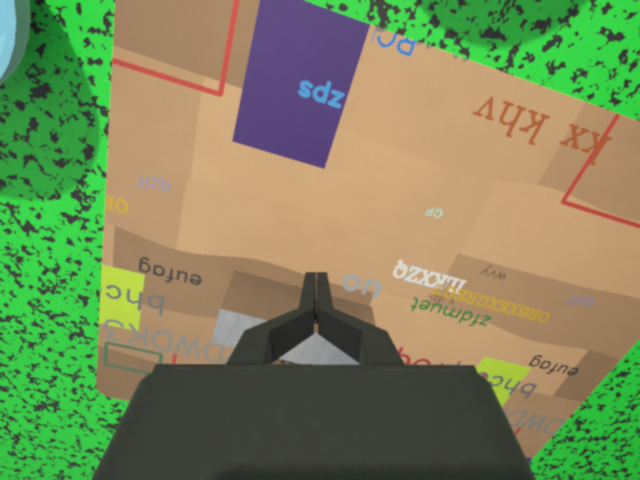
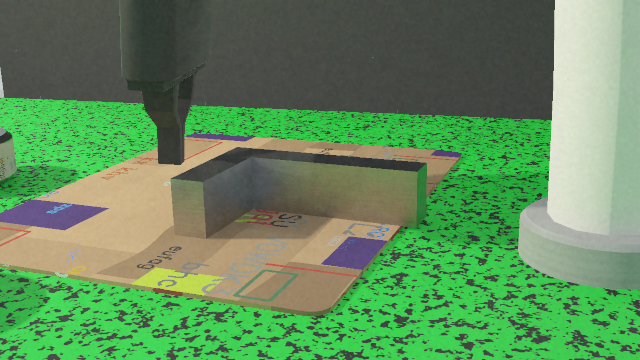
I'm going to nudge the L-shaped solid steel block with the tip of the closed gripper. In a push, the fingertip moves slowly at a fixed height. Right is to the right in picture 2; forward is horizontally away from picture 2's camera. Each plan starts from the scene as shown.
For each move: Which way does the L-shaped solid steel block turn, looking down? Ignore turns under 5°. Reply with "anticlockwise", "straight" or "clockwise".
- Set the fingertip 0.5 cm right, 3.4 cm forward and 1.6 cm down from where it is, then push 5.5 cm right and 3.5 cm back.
straight
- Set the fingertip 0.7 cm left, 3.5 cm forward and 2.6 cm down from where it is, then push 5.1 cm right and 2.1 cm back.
straight
